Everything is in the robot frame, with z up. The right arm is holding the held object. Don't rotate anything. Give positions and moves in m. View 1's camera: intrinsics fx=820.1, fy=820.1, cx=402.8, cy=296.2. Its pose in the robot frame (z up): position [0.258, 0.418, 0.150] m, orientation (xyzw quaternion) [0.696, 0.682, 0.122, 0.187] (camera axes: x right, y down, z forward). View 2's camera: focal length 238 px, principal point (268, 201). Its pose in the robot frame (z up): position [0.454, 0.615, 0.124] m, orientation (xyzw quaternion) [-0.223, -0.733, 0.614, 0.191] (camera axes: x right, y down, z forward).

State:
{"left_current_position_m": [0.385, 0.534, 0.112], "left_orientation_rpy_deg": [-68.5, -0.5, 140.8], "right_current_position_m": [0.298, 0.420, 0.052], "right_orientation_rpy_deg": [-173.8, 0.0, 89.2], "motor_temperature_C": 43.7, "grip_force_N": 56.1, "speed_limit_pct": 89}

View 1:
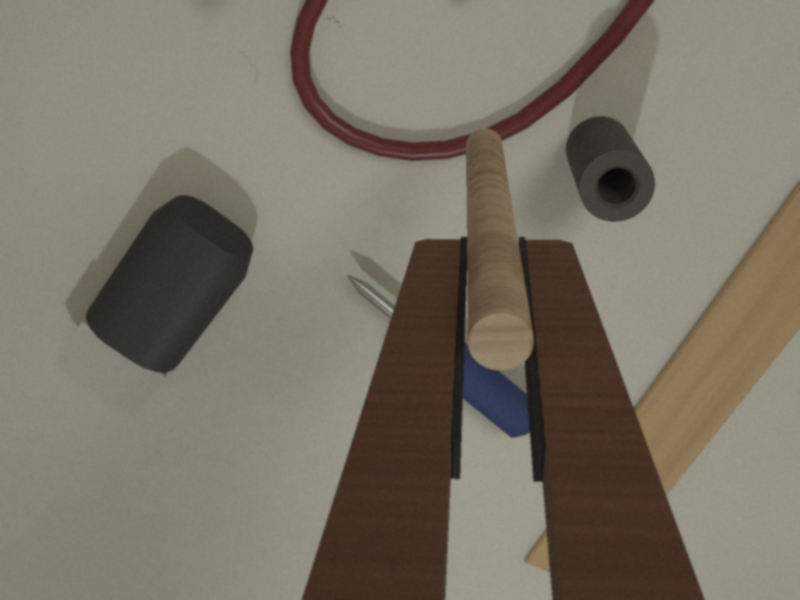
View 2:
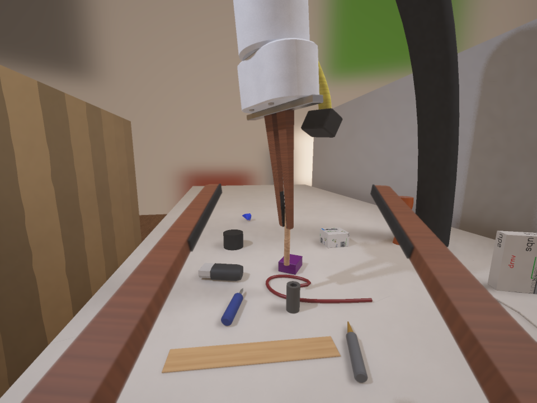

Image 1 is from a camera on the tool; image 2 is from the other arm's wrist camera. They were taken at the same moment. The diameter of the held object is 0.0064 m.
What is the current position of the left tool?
[0.385, 0.534, 0.112]

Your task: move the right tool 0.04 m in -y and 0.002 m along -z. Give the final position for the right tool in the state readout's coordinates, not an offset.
[0.298, 0.380, 0.050]

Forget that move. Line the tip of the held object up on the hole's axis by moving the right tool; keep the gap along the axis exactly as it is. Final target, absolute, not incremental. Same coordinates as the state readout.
[0.309, 0.445, 0.052]
